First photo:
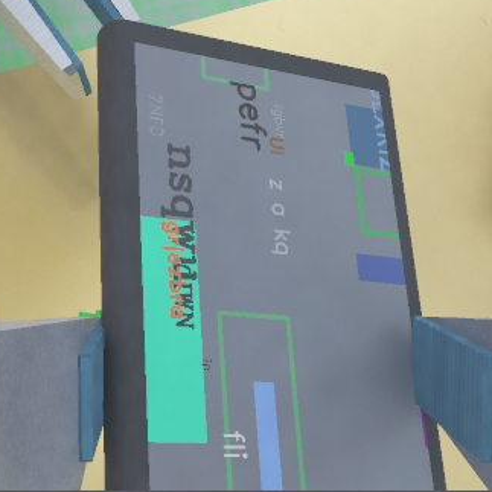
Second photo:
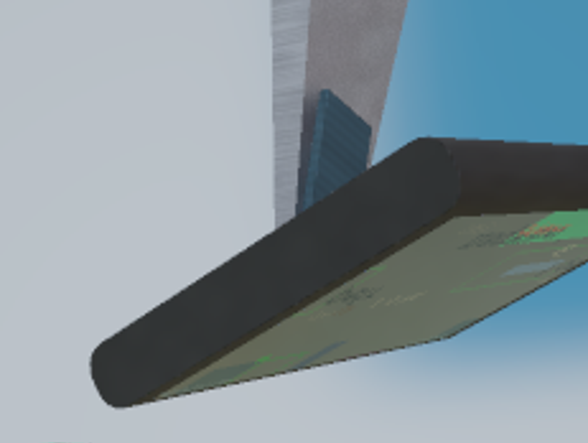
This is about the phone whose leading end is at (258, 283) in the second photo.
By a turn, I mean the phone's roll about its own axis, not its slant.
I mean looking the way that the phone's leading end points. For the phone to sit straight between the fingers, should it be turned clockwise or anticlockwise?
Anticlockwise
